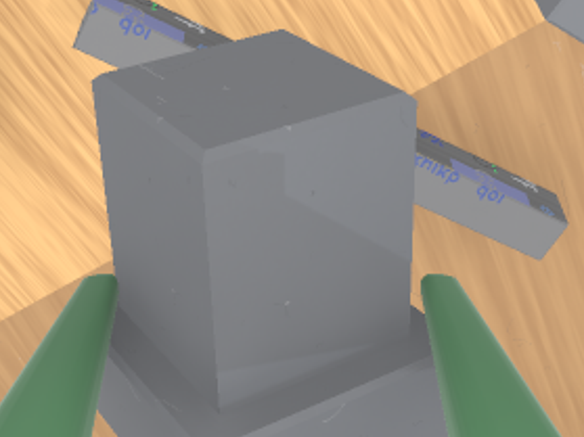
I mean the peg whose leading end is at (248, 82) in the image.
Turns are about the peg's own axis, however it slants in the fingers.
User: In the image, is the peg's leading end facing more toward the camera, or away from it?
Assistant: Toward
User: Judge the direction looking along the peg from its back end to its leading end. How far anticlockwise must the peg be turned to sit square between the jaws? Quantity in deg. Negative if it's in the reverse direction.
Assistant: 32
